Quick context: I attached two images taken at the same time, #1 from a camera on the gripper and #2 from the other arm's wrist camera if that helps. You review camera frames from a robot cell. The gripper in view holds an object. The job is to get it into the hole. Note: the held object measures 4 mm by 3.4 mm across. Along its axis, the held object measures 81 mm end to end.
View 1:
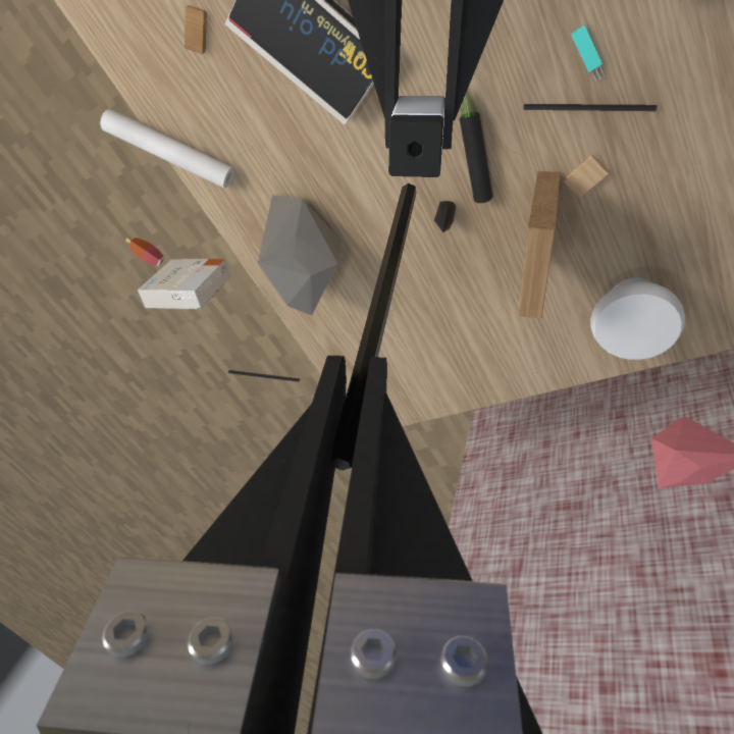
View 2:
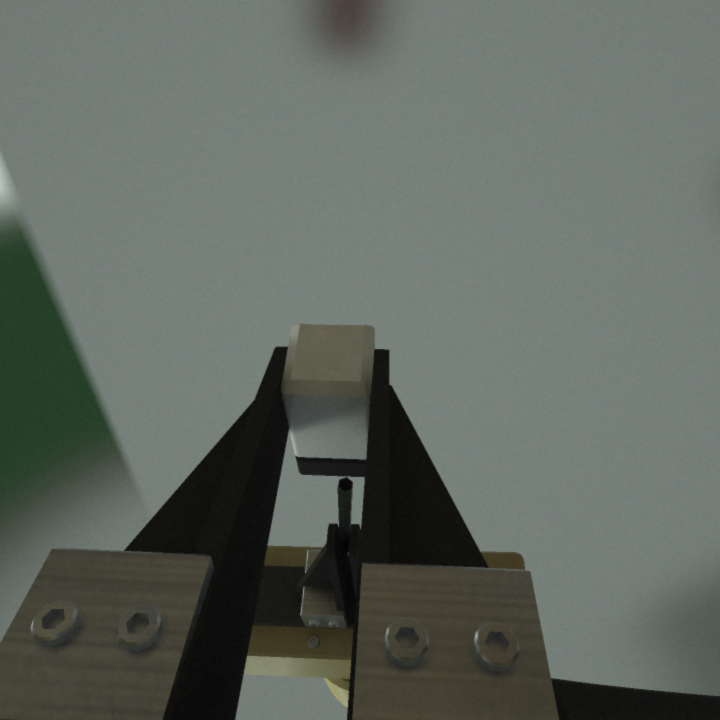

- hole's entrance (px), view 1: [414, 149]
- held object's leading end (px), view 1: [409, 189]
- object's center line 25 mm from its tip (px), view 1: [394, 249]
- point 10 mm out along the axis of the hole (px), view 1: [412, 161]
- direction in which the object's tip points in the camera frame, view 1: [0.18, -0.73, 0.66]
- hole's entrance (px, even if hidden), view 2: [338, 443]
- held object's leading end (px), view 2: [345, 484]
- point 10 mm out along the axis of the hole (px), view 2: [340, 466]
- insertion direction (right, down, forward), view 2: [-0.02, -0.63, -0.78]
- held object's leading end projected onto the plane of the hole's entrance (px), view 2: [340, 432]
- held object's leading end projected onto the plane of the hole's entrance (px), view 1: [415, 158]
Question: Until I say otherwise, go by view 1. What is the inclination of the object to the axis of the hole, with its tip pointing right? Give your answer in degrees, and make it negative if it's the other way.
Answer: +1
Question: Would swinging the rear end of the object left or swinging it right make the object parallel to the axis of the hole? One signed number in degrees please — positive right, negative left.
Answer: +1
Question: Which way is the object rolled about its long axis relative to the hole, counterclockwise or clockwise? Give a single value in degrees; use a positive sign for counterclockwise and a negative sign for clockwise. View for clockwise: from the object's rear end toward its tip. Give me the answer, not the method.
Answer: +7
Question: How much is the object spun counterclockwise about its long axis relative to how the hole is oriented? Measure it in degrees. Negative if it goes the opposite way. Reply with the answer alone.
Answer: +7
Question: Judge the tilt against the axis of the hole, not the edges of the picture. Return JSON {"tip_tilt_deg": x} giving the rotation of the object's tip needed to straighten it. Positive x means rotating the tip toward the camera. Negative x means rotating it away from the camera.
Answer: {"tip_tilt_deg": -11}
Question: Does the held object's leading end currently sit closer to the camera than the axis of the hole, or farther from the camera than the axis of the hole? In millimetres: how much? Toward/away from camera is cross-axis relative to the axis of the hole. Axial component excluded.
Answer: 2.3 mm farther
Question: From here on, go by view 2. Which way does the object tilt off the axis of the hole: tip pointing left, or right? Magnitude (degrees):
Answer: 2° right
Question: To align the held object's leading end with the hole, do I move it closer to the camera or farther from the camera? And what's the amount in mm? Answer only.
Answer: 2.4 mm closer
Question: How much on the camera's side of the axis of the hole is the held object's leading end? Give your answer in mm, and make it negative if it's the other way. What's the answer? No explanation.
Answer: -2.4
